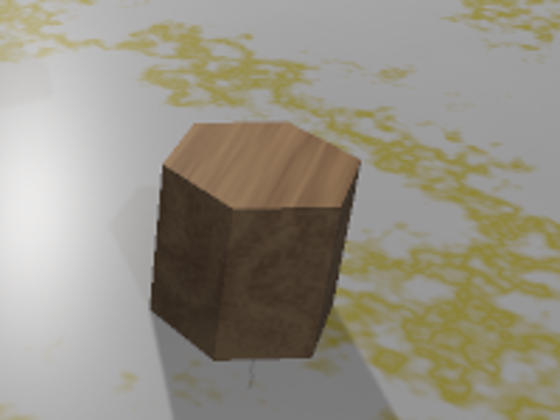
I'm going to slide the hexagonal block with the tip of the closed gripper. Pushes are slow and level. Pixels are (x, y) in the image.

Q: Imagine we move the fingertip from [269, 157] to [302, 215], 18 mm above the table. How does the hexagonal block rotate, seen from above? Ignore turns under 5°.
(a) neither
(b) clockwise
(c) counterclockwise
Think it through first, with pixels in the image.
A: In the image, it goes mostly down.
The center of mass is at [251, 237].
The push's line passes right of the center of mass.
Pushing down, right of the center of mass, turns it clockwise.
Answer: b
